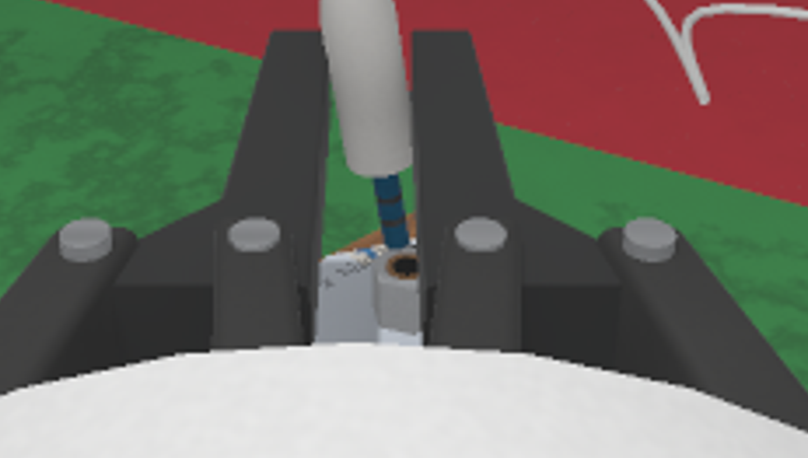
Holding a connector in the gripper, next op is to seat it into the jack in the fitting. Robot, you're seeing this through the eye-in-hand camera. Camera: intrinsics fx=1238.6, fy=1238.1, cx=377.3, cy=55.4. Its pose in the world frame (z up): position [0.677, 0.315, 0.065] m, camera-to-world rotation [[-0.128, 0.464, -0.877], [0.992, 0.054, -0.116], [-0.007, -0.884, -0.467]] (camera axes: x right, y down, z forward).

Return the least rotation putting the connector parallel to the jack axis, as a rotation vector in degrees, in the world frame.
[-8, -1, 0]

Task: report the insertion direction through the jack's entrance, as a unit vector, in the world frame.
[0.00, 0.00, -1.00]

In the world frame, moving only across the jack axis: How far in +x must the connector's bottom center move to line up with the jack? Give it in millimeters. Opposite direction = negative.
-2

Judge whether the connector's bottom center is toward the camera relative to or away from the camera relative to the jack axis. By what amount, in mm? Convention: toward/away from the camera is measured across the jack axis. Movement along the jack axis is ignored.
2 mm toward

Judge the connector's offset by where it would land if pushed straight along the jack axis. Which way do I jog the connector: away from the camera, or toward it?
away

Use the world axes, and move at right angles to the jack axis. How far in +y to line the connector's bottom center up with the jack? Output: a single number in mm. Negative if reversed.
+1

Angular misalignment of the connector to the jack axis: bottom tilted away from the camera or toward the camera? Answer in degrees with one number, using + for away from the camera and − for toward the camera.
0

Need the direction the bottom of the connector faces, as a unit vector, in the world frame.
[-0.02, 0.14, -0.99]

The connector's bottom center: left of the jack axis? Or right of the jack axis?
Left

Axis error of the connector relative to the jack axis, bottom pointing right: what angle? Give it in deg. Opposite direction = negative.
+8
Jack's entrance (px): (407, 266)
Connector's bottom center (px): (397, 245)
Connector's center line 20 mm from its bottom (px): (375, 116)
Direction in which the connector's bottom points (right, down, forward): [0.15, 0.87, 0.47]
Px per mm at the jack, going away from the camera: 4.6
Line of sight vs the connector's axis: 54°
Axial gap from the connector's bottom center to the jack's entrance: 5 mm
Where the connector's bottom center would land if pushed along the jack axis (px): (397, 273)
